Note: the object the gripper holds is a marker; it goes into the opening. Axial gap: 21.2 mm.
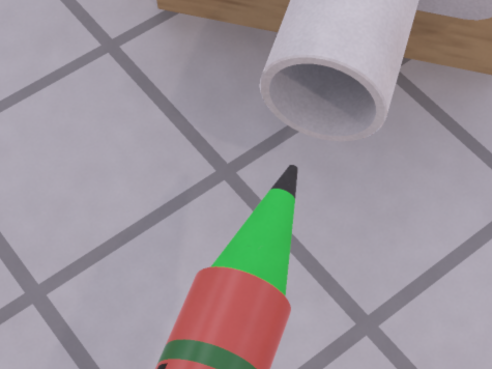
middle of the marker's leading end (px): (293, 167)
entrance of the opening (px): (322, 101)
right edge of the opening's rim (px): (374, 118)
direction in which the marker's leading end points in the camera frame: [0.30, -0.76, 0.58]
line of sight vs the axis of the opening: 53 deg
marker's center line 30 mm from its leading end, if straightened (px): (246, 308)
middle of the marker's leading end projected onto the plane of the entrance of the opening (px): (322, 82)

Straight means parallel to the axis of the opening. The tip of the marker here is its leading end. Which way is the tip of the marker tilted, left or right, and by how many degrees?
Right, 3 degrees

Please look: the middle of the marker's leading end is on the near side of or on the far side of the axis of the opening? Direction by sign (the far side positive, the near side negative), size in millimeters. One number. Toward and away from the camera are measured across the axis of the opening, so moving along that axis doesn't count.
-6

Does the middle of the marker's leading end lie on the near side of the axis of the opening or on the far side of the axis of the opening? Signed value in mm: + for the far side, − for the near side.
-6
